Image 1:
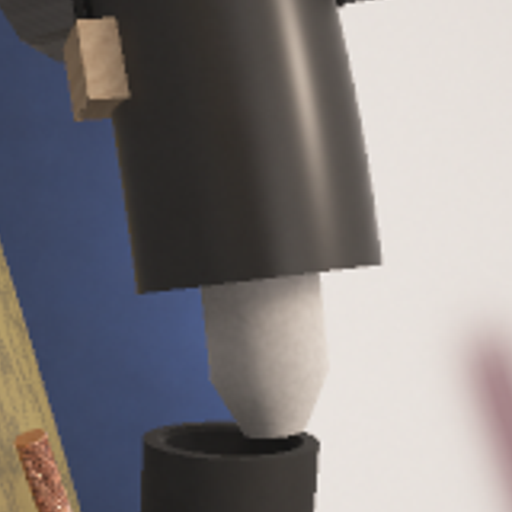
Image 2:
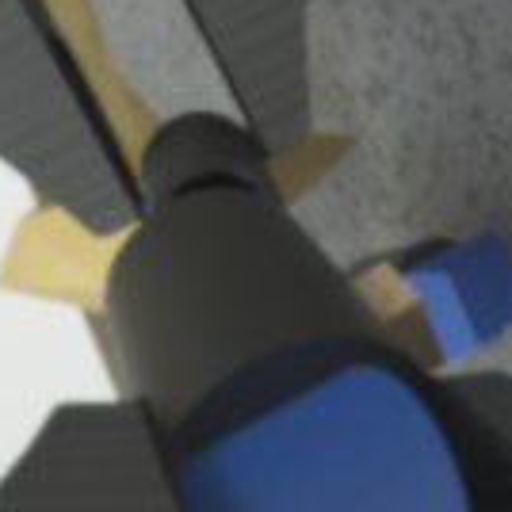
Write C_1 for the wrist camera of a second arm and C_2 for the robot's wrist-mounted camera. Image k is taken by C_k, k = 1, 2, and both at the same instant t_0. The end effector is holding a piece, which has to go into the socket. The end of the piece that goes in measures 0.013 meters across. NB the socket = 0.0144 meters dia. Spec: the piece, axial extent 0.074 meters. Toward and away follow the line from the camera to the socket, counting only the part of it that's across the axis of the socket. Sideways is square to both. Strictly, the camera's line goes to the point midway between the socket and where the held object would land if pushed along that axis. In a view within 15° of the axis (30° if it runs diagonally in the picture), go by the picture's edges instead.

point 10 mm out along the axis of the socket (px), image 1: (234, 344)
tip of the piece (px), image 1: (274, 431)
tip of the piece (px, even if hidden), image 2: (184, 240)
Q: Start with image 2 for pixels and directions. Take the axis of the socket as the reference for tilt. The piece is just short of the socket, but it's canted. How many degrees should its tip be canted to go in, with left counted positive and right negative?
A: -7°
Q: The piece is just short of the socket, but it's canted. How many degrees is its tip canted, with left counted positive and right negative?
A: +7°
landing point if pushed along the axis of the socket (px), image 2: (184, 238)
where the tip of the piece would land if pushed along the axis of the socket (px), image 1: (274, 436)
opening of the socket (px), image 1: (231, 438)
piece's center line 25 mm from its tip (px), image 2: (231, 327)
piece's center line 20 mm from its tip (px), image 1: (255, 244)
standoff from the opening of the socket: 0.6 mm
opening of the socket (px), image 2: (217, 223)
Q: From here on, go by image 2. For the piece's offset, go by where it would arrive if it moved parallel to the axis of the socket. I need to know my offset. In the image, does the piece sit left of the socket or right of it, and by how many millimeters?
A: Left of it, 4.9 mm
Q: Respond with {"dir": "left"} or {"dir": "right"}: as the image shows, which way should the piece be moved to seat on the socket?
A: {"dir": "right"}
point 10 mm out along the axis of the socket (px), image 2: (227, 253)
